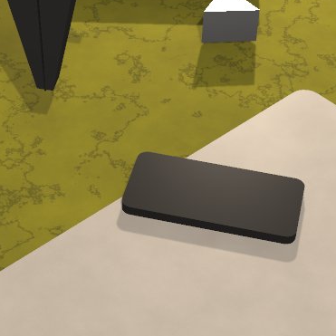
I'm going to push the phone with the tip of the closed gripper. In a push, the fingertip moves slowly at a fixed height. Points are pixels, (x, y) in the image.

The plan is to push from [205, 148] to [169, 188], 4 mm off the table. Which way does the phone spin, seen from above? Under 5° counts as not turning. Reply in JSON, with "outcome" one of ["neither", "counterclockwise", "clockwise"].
{"outcome": "counterclockwise"}
